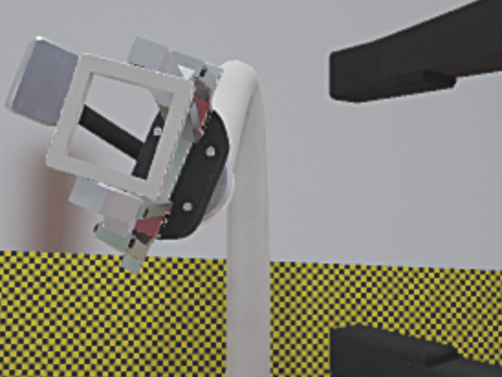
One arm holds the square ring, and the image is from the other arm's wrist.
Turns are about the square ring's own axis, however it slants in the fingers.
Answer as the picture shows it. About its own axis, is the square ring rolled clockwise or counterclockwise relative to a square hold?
counterclockwise
